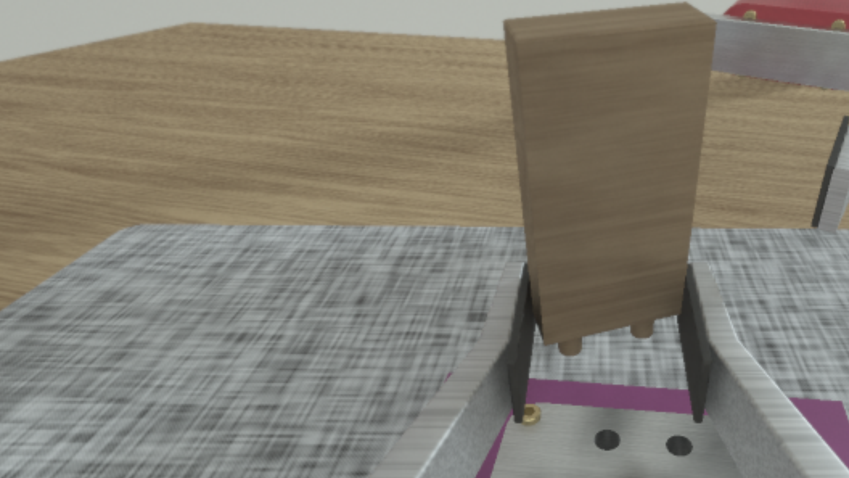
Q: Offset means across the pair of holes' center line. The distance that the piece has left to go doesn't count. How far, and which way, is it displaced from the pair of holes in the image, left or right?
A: 10.5 mm left
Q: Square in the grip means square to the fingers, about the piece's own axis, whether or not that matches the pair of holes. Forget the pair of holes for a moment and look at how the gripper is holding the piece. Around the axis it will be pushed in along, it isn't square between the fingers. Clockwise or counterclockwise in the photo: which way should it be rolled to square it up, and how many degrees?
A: clockwise, 18 degrees
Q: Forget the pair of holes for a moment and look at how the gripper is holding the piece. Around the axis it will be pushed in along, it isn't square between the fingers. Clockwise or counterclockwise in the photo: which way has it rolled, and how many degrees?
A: counterclockwise, 18 degrees
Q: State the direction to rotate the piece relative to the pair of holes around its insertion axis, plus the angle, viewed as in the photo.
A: clockwise, 23°
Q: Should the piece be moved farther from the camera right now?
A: No
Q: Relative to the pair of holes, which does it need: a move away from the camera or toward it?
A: toward
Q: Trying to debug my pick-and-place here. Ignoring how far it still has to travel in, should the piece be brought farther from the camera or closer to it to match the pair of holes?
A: Closer
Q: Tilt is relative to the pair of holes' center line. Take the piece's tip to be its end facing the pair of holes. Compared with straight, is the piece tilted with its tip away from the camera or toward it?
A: It's tilted with its tip away from the camera.
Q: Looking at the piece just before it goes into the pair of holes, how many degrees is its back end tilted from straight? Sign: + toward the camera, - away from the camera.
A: +7°
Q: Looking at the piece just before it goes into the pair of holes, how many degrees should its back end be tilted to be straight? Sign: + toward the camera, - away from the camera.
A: -7°
